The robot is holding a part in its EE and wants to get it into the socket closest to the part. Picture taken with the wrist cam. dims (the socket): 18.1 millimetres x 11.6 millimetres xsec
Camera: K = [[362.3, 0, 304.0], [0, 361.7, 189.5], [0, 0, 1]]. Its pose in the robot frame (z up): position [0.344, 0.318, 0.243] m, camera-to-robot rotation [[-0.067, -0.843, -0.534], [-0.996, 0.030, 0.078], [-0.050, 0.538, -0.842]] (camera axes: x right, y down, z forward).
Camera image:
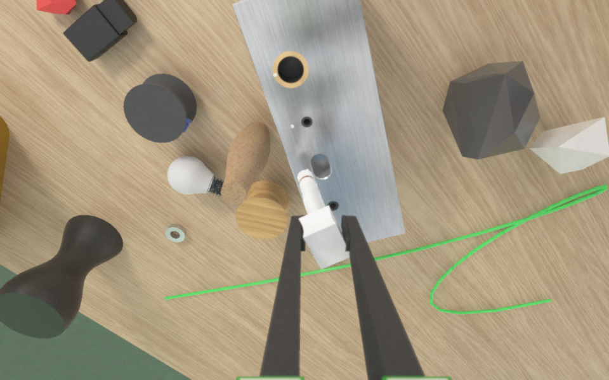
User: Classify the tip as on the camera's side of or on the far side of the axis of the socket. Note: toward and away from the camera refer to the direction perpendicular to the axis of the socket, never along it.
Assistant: Far side

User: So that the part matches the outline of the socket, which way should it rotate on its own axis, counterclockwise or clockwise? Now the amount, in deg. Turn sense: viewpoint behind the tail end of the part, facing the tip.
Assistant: Clockwise, 7°

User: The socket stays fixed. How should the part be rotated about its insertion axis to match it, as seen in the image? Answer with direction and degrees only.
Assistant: clockwise 7 degrees

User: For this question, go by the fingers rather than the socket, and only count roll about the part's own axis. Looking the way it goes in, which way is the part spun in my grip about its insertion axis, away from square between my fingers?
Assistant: Counterclockwise

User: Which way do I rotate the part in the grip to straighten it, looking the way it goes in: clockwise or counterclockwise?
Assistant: clockwise

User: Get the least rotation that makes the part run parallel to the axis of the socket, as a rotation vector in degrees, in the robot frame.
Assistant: [-7, -2, 0]

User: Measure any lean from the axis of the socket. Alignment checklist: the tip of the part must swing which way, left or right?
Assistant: right

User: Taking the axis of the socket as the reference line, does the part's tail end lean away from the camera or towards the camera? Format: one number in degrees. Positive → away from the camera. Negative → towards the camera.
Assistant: -1

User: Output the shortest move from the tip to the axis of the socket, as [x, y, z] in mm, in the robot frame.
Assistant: [2.1, -9.4, -0.7]

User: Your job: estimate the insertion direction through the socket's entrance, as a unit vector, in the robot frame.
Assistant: [-0.02, 0.07, -1.00]

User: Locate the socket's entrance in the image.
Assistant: [320, 166]

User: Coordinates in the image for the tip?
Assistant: [307, 180]

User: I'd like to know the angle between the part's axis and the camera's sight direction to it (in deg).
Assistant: 29°

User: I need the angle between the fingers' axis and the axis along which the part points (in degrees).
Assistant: 8°

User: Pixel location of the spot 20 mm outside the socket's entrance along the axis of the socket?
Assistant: [322, 182]

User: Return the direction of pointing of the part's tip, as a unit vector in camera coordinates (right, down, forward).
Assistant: [-0.14, -0.48, 0.86]

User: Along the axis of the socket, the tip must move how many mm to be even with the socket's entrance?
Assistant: 12.5 mm

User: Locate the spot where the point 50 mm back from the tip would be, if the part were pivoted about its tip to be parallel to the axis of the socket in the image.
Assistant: [309, 229]

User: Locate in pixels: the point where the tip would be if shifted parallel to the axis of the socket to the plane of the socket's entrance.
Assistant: [306, 170]
